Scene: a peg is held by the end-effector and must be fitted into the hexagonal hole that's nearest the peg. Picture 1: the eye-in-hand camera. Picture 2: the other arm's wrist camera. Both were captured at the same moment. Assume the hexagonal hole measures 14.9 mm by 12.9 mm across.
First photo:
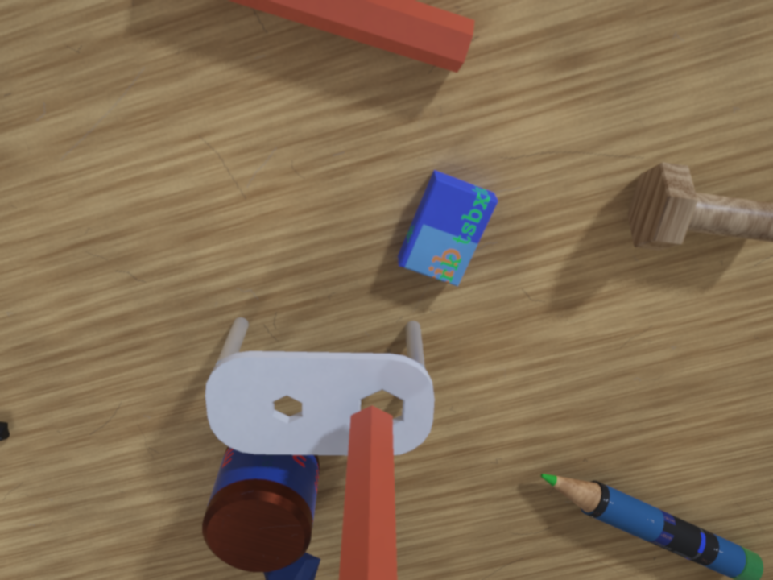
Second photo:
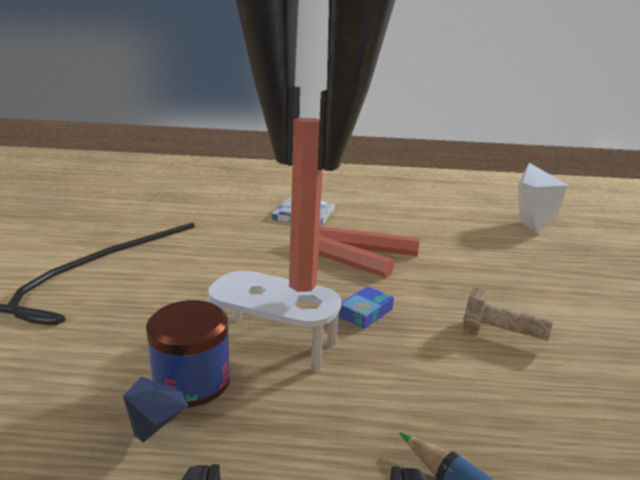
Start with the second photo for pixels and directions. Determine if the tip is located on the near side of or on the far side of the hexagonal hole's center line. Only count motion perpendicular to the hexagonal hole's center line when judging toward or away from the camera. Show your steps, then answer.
The second photo: tip at (302, 286), hexagonal hole at (307, 301)
The first photo: tip at (371, 425), hexagonal hole at (381, 411)
Let g be the gap along the axis, d the offset away from the second photo's camera, and s the offset to the right in the second photo
s ≈ -2.6 mm
In the second photo it looks 7.8 mm out along the axis: 0.86 g + 0.51 d = 7.8
In the first photo it looks 4.2 mm out along the axis: 0.58 g - 0.77 d - 0.27 s = 4.2
Solving: g = 8.1 mm, d = 1.6 mm
Answer: Far side

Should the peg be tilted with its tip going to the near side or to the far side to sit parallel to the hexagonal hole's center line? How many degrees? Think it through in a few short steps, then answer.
If it were straight, the peg would be seen about 61° from end-on
It's seen about 63° from end-on
Its rear end leans 63 - 61 = 2° to the far side, so its tip points to the near side
Answer: Far side, 2°

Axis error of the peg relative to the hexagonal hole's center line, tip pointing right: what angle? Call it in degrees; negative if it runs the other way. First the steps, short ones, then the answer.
Tip at (302, 286)
50 mm back along its center line: (306, 189)
If it were straight, that would be at (305, 190)
The difference has a component of 1.1 px right
At about 2.17 px/mm, that's 1.1 / 2.17 = 0.5 mm
Its rear end leans asin(0.5 / 50) = 1° that way, so its tip points left
Answer: -1

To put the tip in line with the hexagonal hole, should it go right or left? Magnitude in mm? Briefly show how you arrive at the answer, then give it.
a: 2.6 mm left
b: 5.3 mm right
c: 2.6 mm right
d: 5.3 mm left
Tip at (302, 286), hexagonal hole at (307, 301)
Gap along the axis ≈ 8.1 mm
Pushed straight in, it lands at (302, 300)
Its miss has a component of 5.1 px left
Scale that way ≈ 1.99 px/mm
Offset = 5.1 / 1.99 = 2.6 mm
Answer: c

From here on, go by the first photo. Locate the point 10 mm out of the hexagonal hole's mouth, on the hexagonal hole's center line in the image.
(381, 431)

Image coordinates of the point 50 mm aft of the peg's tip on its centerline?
(368, 557)

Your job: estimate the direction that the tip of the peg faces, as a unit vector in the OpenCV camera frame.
[-0.01, -0.40, 0.92]

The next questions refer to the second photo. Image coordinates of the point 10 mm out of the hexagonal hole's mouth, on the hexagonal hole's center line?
(307, 284)

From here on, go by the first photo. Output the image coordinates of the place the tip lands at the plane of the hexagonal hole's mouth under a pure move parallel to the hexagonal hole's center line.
(371, 409)
